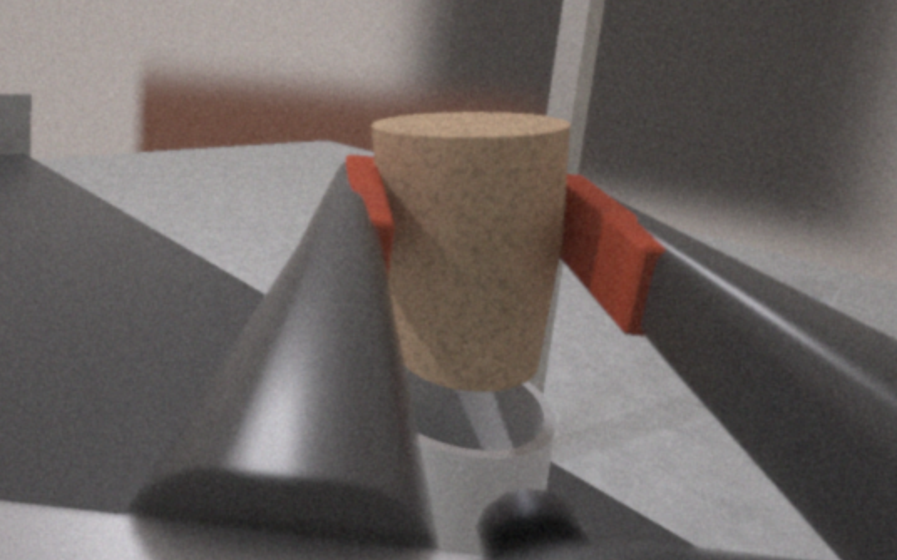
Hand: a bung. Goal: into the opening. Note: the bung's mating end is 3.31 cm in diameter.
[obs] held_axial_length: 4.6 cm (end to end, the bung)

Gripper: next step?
Tilt the bung's upper end 6.8° to the right, pivoting on its lower end. Move the bung 1.3 mm to the left. Then guide it straight in.
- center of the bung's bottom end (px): (466, 353)
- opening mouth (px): (454, 393)
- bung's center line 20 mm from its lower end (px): (466, 256)
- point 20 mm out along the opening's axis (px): (467, 298)
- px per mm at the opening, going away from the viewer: 2.7
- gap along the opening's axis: 8.7 mm
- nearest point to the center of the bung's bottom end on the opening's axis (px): (459, 353)
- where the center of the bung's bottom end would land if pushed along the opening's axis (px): (461, 394)
